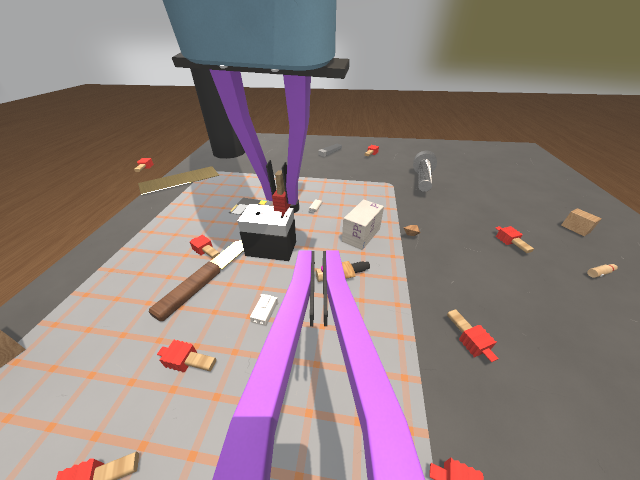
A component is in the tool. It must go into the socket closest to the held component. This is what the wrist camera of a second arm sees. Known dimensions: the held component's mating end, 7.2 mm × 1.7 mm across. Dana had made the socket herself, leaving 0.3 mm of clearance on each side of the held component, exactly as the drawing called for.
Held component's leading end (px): (283, 214)
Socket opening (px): (282, 215)
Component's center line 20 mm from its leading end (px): (281, 197)
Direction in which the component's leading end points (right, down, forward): [0.00, 0.77, 0.64]
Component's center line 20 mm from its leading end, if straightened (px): (281, 197)
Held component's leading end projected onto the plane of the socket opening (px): (283, 217)
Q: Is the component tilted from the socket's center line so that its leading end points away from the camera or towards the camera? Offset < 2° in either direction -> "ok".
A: ok
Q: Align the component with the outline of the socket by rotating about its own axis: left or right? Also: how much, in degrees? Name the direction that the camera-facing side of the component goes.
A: Can't tell exactly from this view: probably between 8.0° left and 53.0° right. A closer look or another angle would help.
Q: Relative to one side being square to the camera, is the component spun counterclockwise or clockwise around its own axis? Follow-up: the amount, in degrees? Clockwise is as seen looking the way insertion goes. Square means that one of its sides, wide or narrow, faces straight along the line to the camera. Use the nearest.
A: Can't tell exactly from this view: probably between 36.0° clockwise and 25.0° counterclockwise. A closer look or another angle would help.
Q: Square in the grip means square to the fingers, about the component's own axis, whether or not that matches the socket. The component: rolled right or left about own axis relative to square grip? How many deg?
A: Hard to tell from this view: somewhere between 12.0° left and 49.0° right. I'd look again from closer, or from another side.
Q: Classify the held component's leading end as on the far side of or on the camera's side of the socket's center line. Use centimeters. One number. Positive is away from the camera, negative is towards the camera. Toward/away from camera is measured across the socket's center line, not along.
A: -0.2
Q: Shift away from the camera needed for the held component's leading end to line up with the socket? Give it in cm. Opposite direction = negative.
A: 0.2
